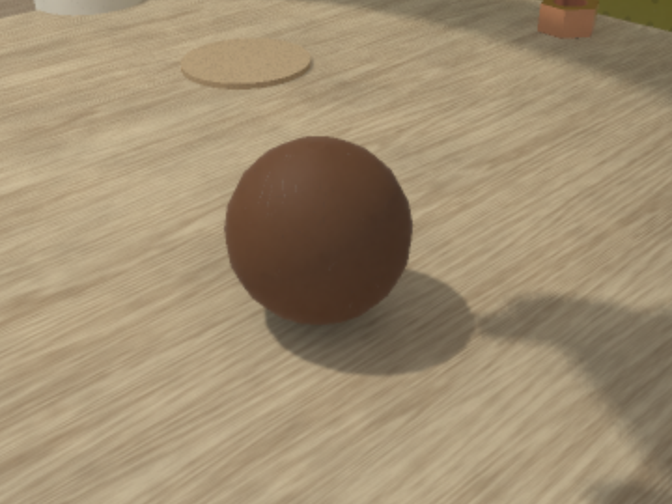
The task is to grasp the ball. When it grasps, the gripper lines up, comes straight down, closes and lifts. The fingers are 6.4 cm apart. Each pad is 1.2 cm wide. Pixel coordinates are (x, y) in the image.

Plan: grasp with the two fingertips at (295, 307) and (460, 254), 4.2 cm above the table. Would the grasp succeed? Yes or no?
No
